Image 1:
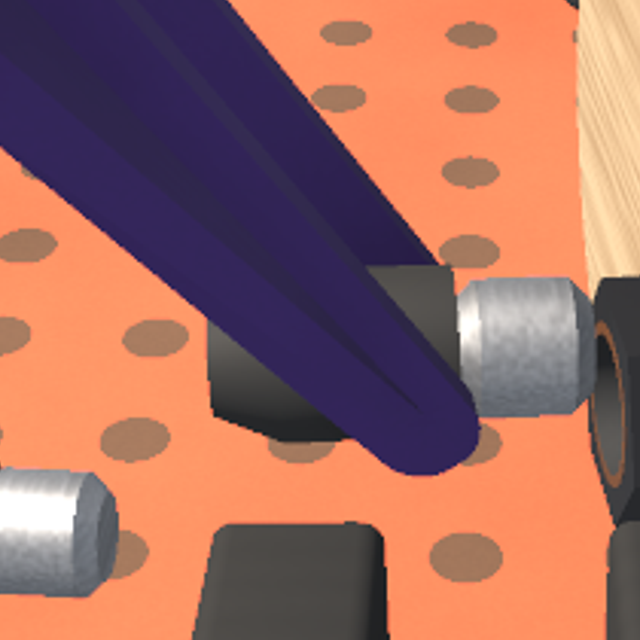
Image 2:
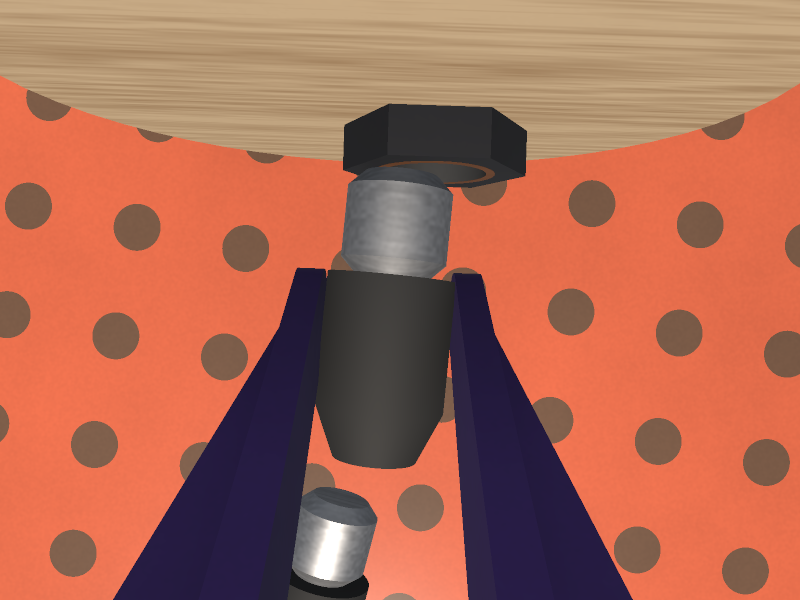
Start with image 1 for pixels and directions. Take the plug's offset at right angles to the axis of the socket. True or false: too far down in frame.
False
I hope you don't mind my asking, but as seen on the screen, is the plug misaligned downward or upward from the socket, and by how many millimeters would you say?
Upward, 6.4 mm
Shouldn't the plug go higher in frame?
No
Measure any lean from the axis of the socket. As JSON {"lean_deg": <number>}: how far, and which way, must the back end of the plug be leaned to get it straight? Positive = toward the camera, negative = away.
{"lean_deg": 2.8}
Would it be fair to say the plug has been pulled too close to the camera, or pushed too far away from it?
pushed
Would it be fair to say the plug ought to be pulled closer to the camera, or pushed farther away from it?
pulled
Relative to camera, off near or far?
Far
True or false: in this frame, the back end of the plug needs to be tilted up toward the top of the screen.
False
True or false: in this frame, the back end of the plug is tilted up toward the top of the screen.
True
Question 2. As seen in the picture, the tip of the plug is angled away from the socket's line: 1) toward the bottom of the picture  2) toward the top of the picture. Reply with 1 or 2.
1
